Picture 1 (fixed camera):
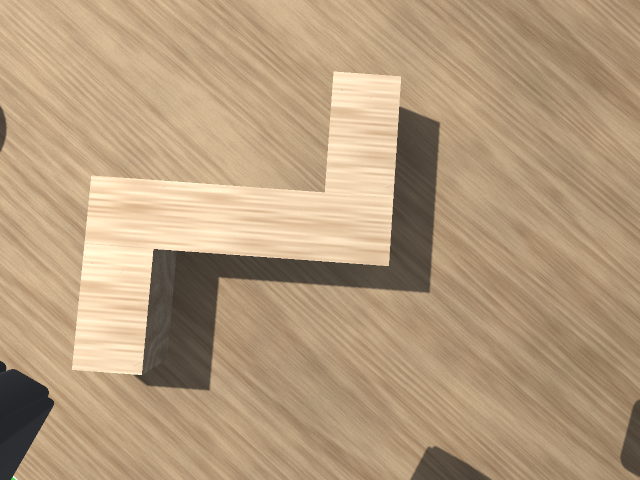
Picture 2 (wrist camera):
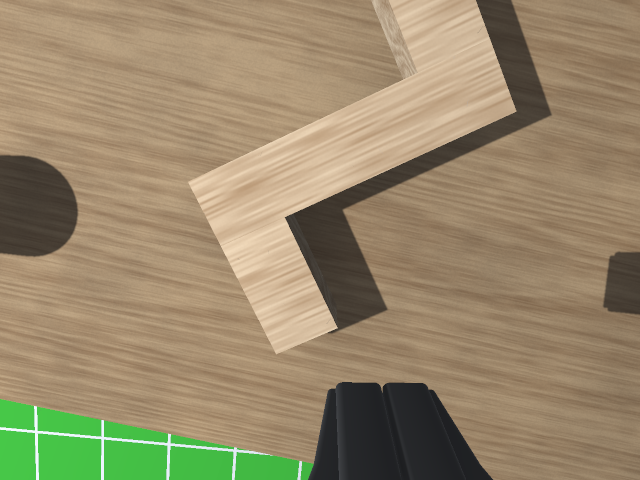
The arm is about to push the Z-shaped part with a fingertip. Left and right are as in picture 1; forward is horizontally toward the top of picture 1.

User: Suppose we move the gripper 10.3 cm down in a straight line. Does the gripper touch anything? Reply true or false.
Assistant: false
